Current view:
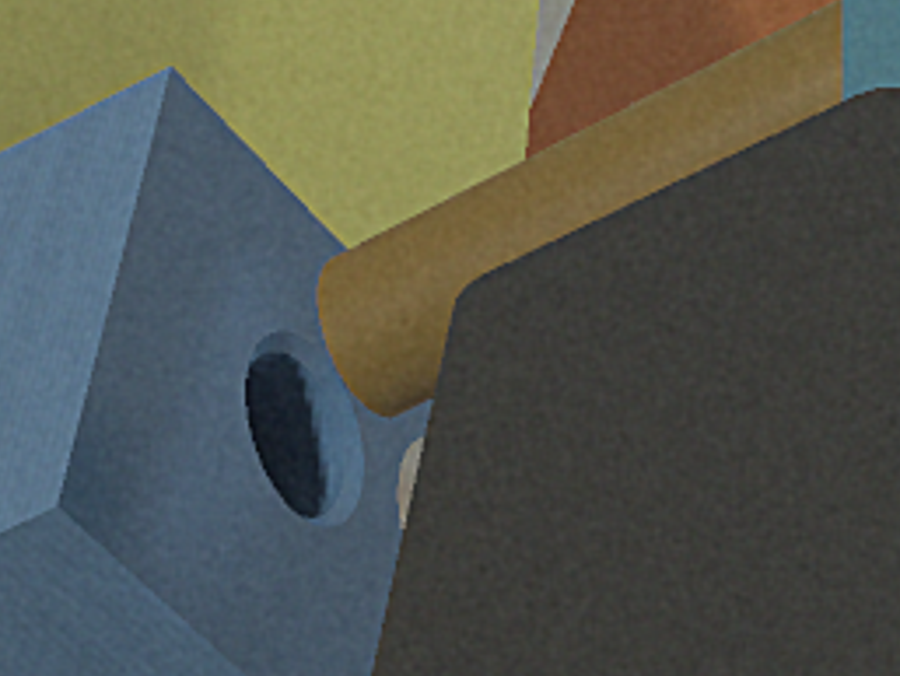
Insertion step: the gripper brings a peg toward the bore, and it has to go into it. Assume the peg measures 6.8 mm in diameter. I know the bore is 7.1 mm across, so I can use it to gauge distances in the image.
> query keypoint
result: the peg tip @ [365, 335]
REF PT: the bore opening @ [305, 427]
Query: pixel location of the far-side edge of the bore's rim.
[345, 407]
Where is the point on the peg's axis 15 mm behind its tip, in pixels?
[684, 175]
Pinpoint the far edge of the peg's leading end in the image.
[400, 320]
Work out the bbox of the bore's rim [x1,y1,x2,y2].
[254, 345, 355, 511]
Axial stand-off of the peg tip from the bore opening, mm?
7 mm
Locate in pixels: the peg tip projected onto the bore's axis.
[448, 359]
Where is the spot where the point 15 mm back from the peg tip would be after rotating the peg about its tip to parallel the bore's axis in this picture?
[680, 184]
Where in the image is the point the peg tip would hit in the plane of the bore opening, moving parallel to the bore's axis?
[217, 406]
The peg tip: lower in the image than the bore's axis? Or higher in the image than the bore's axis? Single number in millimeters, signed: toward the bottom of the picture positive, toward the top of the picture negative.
-2
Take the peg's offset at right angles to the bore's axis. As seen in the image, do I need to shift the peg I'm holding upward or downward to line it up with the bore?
downward
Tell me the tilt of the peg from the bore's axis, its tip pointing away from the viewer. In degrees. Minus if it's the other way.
-3
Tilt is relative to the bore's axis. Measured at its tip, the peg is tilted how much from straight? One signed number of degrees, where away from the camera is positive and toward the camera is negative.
-3°
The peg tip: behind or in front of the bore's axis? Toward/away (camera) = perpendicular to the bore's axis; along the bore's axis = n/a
In front
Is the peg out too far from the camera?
No
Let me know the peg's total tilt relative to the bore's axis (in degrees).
3
